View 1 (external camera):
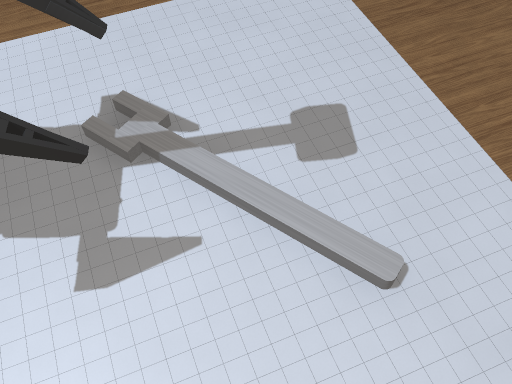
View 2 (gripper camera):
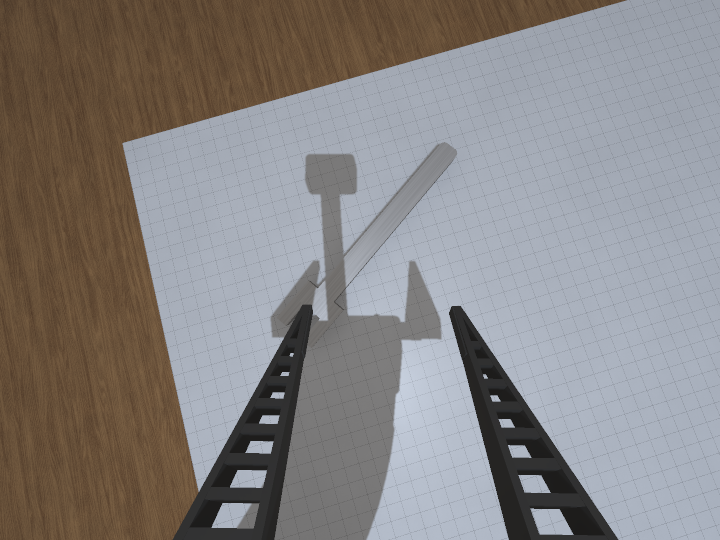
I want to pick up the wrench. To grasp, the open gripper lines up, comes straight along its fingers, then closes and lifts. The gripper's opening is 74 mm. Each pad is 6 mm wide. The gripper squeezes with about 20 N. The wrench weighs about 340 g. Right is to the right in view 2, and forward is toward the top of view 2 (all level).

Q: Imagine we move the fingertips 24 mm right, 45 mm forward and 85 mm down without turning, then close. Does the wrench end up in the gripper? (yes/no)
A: no

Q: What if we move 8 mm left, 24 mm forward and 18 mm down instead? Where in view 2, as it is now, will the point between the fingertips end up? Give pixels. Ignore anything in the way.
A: (365, 267)

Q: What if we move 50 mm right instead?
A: (473, 308)

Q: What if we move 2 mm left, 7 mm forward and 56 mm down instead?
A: (372, 294)
